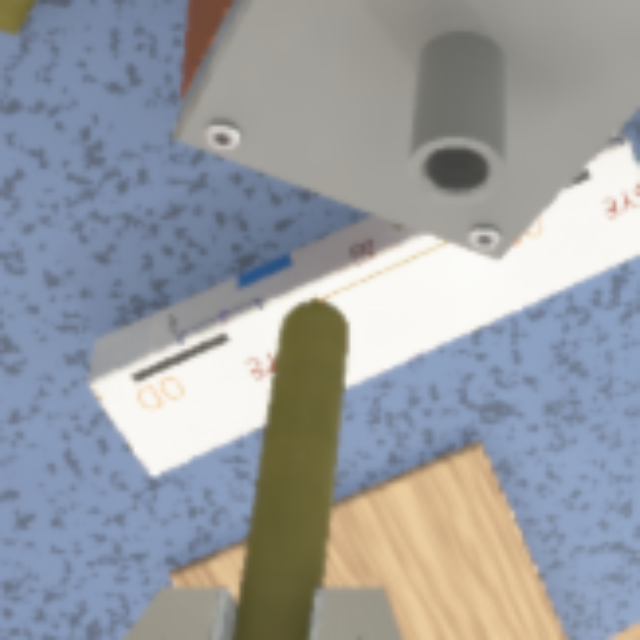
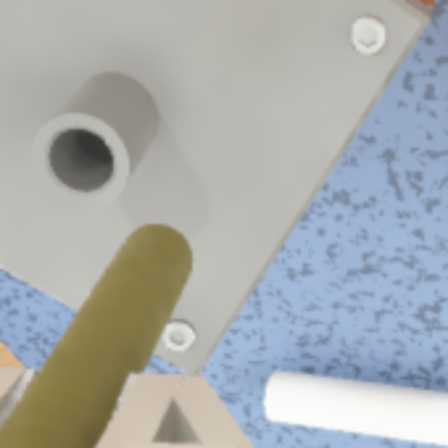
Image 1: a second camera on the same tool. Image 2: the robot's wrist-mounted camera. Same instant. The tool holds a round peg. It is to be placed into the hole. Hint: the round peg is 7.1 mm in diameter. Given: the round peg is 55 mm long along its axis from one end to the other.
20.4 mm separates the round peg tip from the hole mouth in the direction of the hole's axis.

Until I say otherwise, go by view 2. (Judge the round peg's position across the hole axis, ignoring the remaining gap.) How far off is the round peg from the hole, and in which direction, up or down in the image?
2 mm down
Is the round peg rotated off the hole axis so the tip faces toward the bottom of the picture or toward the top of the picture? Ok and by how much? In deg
Down, 2°
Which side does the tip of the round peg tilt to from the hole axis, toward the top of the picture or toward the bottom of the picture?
Down
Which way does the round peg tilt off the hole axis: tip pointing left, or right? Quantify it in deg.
0°
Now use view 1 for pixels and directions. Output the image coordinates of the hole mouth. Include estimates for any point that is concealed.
(456, 172)
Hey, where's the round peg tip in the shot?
(318, 305)
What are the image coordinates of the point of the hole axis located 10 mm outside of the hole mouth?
(453, 238)
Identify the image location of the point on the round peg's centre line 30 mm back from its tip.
(281, 593)
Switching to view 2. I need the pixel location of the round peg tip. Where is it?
(163, 248)
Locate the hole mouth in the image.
(80, 161)
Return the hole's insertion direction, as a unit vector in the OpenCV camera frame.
[0.04, -0.51, 0.86]
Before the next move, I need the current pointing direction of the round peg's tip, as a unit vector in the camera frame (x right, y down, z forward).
[0.05, -0.47, 0.88]
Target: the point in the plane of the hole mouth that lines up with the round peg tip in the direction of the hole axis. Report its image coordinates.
(196, 181)
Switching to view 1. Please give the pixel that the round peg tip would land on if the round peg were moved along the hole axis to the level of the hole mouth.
(339, 161)
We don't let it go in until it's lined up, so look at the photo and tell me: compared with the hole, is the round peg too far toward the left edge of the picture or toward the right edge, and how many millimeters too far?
Toward the left edge, 13 mm
